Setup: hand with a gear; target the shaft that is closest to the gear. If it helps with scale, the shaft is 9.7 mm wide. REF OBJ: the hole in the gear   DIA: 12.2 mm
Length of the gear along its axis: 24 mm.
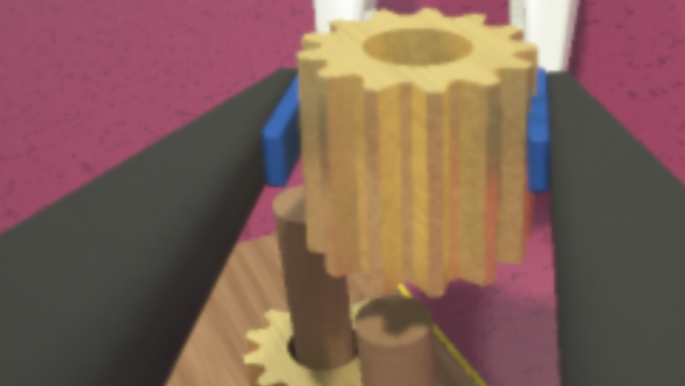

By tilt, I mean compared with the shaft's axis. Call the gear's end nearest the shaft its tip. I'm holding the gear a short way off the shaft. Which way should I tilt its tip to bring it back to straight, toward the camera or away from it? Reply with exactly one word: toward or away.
away
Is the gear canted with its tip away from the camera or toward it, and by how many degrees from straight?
Tip toward the camera, 5°
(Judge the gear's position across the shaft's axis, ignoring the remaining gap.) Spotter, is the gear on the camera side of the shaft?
No
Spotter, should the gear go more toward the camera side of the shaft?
Yes
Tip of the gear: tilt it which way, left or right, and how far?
2° to the right
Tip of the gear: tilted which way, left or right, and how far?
2° to the left
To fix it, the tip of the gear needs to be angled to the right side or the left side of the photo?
It needs to be angled to the right side.
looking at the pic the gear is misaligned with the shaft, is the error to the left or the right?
to the right
